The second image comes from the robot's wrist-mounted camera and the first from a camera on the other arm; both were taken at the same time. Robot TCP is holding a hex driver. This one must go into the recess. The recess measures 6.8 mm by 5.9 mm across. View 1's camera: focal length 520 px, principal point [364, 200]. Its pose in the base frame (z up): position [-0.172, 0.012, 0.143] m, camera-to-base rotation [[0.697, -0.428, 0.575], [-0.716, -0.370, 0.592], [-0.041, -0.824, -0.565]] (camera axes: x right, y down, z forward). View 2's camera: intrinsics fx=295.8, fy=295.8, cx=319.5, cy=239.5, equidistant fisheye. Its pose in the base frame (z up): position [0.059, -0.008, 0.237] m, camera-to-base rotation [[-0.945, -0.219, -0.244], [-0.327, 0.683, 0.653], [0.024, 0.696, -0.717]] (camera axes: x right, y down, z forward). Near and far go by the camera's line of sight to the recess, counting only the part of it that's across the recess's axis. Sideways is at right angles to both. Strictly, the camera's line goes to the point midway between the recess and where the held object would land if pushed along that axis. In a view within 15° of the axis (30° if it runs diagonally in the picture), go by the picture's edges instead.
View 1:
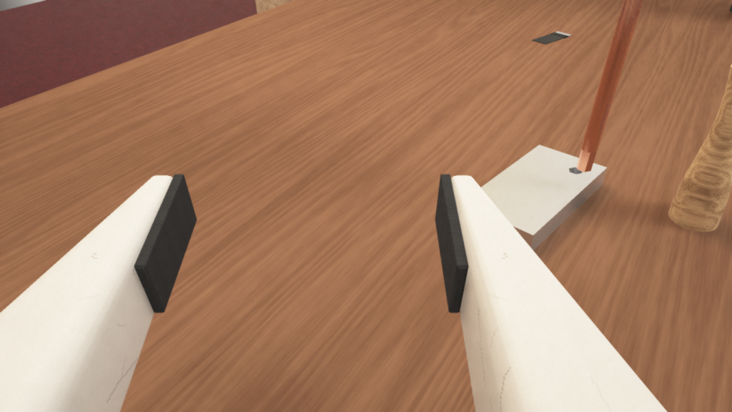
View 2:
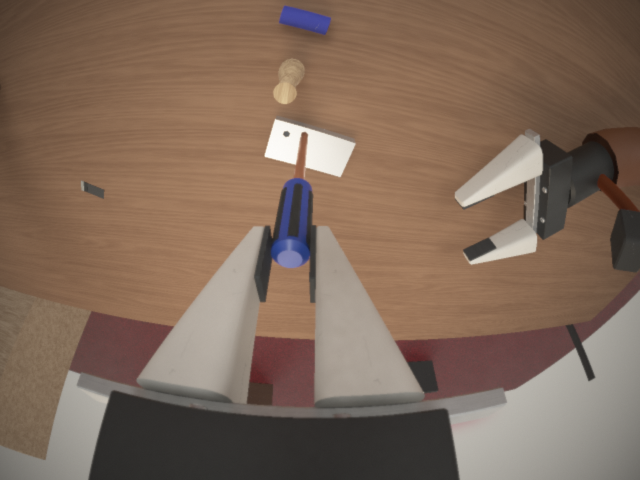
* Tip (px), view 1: [583, 169]
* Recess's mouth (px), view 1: [575, 170]
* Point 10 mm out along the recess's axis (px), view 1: [579, 152]
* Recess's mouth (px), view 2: [286, 134]
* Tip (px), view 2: [304, 134]
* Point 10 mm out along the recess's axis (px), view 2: [285, 138]
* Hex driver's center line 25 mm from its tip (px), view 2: [302, 147]
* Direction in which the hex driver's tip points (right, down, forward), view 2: [0.00, -0.66, 0.75]
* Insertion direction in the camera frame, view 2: [-0.02, -0.70, 0.72]
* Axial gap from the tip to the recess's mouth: 10 mm
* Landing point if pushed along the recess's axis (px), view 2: [304, 129]
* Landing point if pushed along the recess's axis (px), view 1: [579, 188]

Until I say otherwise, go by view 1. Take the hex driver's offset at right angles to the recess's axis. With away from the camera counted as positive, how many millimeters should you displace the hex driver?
15 mm

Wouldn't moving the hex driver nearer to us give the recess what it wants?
No

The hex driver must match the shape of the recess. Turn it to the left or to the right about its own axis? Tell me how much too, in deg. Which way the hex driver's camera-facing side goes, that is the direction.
Unclear from this view: probably between 18 degrees left and 12 degrees right. I'd look again from closer, or from another side.

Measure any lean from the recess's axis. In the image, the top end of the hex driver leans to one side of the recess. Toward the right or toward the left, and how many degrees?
Toward the right, 3°

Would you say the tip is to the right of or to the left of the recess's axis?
Right

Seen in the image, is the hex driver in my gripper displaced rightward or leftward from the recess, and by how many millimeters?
Rightward, 3 mm

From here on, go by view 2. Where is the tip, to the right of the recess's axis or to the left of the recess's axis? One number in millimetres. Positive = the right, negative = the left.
14

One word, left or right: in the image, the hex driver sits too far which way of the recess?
right

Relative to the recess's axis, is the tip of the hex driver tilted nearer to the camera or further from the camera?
Further

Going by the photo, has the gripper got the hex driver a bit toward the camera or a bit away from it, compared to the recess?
A bit toward the camera, 5 mm.

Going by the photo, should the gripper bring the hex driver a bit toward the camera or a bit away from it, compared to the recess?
A bit away from the camera, 5 mm.
